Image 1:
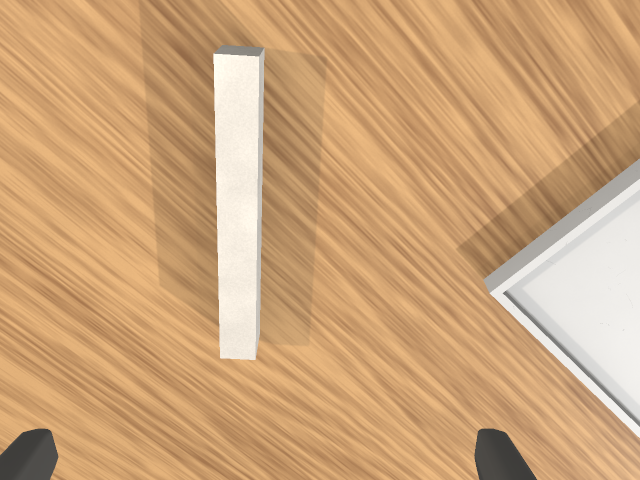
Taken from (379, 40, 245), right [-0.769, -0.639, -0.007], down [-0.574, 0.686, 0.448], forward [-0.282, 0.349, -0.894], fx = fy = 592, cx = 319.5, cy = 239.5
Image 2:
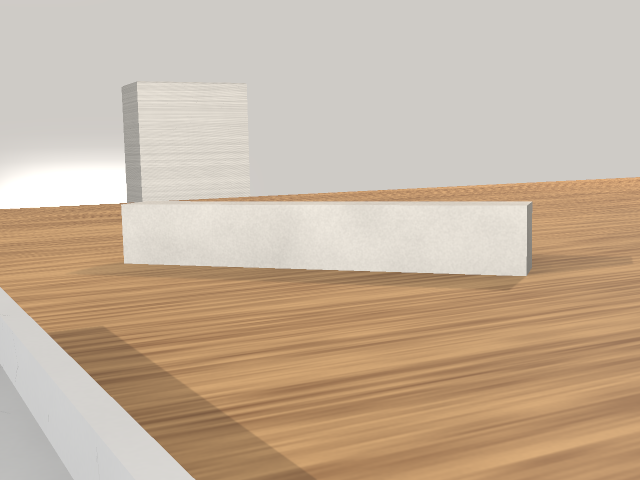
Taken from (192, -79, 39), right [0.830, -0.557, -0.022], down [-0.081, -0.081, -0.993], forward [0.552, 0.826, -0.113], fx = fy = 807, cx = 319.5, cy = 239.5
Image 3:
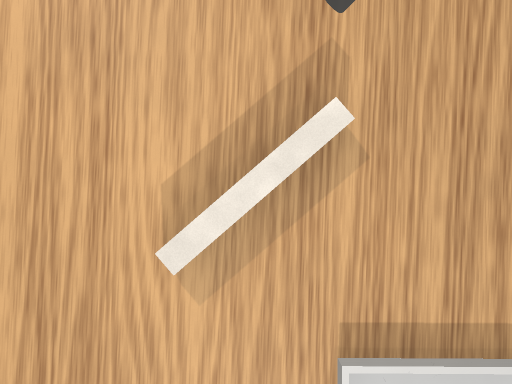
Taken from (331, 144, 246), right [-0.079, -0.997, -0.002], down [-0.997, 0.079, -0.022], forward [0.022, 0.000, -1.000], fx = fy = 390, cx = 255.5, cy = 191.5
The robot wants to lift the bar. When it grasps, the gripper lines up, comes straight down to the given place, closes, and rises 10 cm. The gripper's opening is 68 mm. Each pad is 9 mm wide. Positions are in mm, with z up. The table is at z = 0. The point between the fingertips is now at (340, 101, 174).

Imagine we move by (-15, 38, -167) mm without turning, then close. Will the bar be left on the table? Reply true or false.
false

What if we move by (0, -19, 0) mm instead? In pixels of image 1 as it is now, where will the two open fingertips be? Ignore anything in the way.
(114, 374) and (566, 374)

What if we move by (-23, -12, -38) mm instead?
(243, 335) and (547, 334)
